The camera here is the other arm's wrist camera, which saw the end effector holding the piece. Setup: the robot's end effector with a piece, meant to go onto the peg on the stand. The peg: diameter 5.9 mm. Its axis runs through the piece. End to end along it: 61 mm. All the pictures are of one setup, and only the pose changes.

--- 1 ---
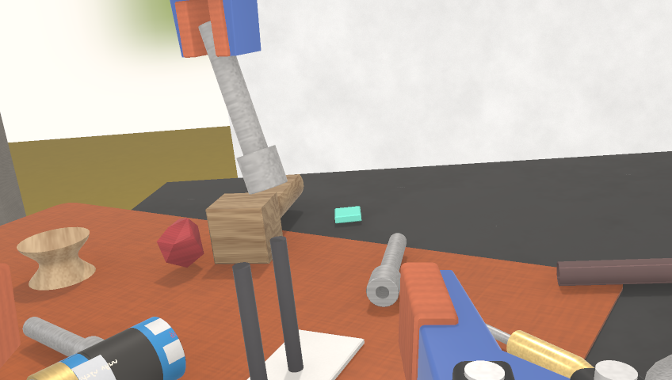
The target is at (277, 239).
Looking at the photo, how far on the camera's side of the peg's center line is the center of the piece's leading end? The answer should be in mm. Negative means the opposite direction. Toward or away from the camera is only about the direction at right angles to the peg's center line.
-5.8
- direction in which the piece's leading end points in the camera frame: [0.32, 0.94, 0.09]

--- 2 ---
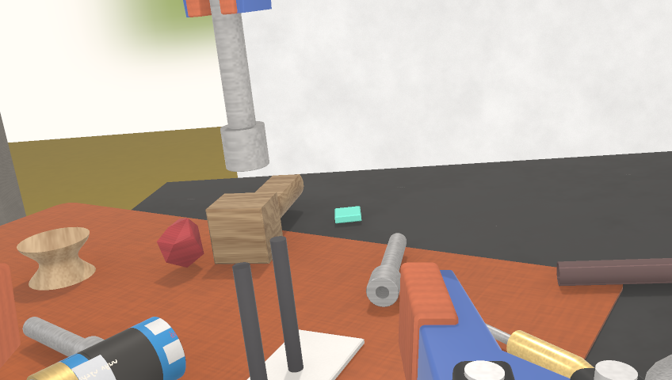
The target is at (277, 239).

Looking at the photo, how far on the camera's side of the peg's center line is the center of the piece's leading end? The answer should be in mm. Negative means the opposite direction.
+6.1
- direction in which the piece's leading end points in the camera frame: [0.10, 0.95, 0.30]

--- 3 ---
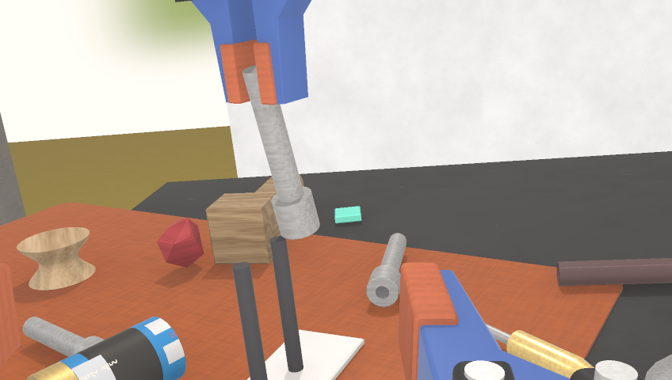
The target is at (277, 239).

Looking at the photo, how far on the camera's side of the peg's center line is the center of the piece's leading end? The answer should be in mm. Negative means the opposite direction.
-2.9
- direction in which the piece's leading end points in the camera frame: [0.22, 0.88, 0.43]

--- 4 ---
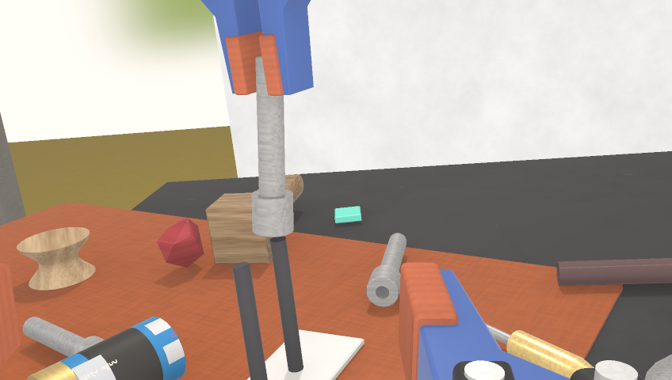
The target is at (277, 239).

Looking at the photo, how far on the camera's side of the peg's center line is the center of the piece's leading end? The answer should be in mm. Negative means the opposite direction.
-0.4
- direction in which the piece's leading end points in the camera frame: [0.00, 0.97, 0.26]

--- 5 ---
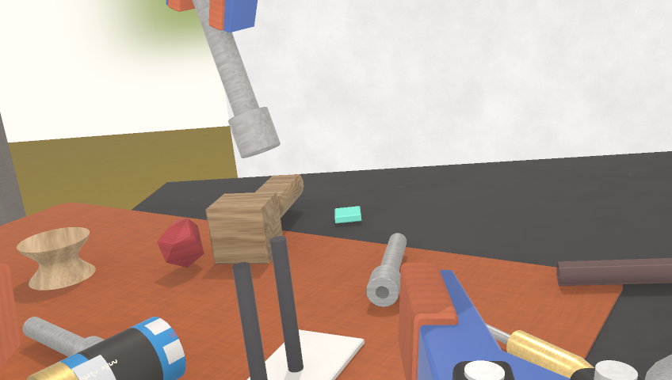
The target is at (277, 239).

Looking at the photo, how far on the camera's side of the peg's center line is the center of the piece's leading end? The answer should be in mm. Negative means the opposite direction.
-4.1
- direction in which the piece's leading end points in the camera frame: [0.34, 0.94, 0.00]

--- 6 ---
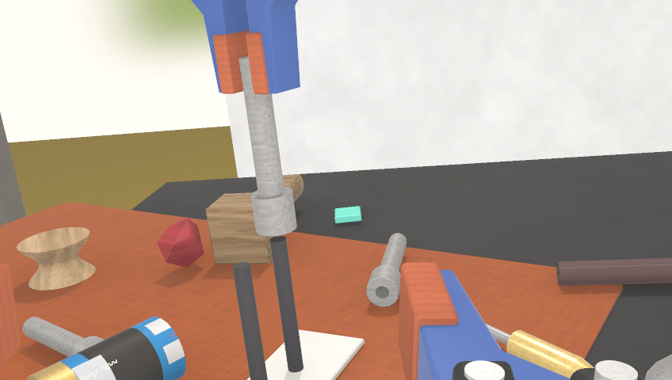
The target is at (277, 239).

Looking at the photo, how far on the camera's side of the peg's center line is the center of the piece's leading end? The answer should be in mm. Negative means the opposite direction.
0.0
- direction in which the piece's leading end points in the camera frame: [0.11, 0.95, 0.29]

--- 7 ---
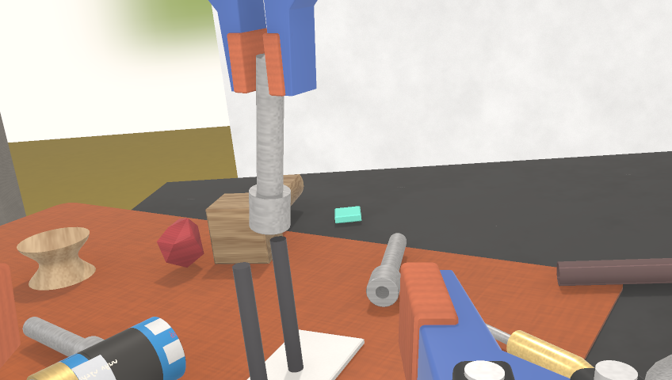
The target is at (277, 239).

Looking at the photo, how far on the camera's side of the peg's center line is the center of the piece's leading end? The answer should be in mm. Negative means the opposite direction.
-2.1
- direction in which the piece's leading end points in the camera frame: [-0.04, 0.92, 0.40]

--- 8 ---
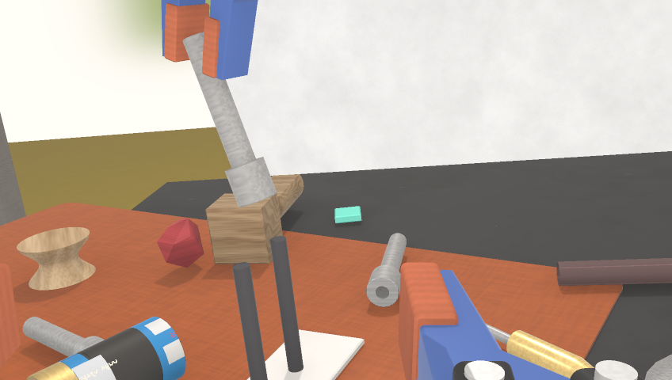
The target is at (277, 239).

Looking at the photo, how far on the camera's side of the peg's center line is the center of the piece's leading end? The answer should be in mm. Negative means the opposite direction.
-5.3
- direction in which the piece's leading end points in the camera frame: [0.34, 0.93, 0.12]
